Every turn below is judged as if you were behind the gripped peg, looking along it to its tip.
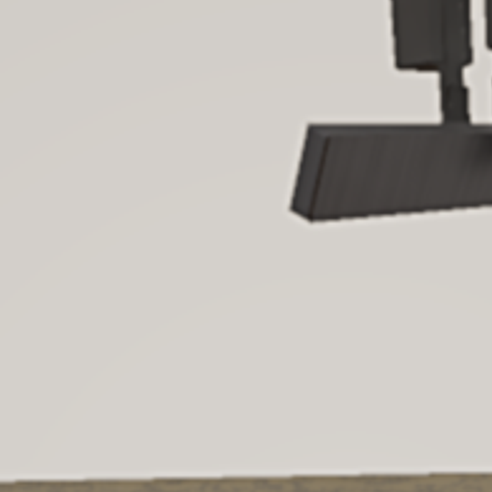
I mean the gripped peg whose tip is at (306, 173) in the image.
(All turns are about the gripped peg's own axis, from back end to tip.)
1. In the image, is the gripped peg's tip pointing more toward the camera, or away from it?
Toward
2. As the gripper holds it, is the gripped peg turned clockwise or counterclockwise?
Counterclockwise
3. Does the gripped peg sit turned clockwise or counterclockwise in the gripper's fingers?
Counterclockwise
